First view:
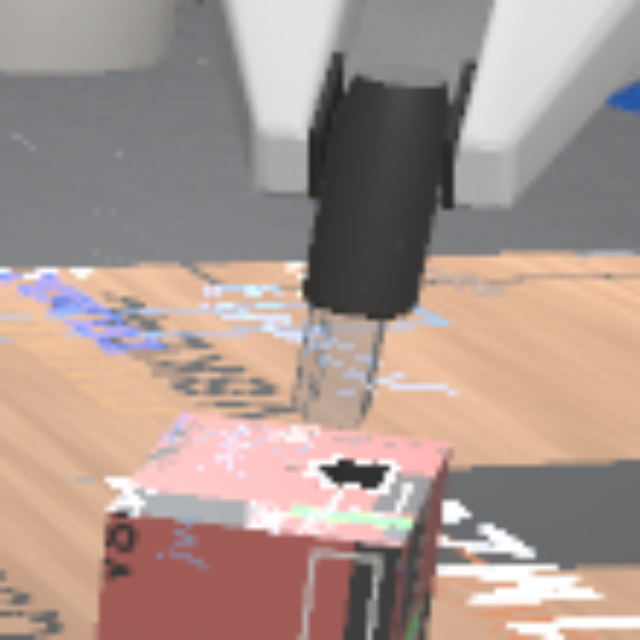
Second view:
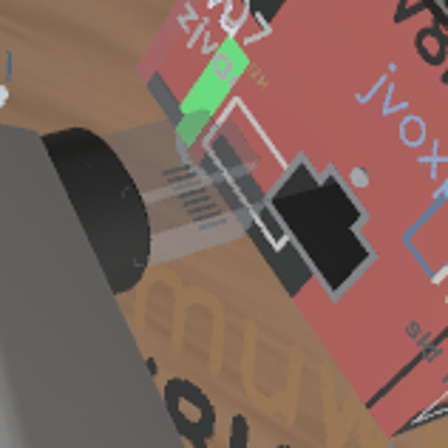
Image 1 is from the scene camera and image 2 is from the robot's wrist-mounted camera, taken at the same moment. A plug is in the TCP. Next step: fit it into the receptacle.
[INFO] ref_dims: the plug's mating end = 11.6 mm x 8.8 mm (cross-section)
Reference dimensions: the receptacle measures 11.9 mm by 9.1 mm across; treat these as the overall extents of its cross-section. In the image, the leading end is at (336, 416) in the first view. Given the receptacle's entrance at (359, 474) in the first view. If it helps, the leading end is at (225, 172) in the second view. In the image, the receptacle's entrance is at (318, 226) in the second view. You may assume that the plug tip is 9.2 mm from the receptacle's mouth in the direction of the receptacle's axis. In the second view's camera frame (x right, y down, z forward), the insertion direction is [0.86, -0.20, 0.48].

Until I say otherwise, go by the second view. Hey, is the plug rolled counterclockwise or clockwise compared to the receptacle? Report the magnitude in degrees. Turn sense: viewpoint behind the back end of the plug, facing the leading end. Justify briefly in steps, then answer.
Across its leading end, its midline runs from (195, 128) to (256, 218)
Matched to the receptacle, that would run from (195, 128) to (256, 218)
So it's rolled about 0°
Answer: 0 deg

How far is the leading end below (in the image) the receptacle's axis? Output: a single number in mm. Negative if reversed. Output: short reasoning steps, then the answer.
Leading end at (225, 172), receptacle at (318, 226)
Gap along the axis ≈ 9.2 mm
Pushed straight in, it lands at (292, 155)
Its miss has a component of 75.8 px up in the image
Scale that way ≈ 9.83 px/mm
Offset = 75.8 / 9.83 = 7.7 mm
Answer: -7.7

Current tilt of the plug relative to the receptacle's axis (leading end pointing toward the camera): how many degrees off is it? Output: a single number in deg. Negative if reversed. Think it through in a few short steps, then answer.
If it were straight, the plug would be seen about 49° from end-on
It's seen about 53° from end-on
Its back end leans 53 - 49 = 4° away from the camera, so its leading end points toward the camera
Answer: 4

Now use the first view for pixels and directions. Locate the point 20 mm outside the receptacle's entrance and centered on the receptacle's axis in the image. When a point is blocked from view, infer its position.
(377, 322)

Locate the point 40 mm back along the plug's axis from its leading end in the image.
(396, 103)

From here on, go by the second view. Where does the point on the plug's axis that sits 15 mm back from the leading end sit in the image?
(102, 207)

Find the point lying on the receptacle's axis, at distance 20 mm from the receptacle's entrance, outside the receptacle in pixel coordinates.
(167, 270)

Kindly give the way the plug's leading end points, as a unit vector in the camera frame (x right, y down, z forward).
[0.88, -0.23, 0.42]

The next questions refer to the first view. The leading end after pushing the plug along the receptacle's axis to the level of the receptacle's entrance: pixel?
(328, 486)
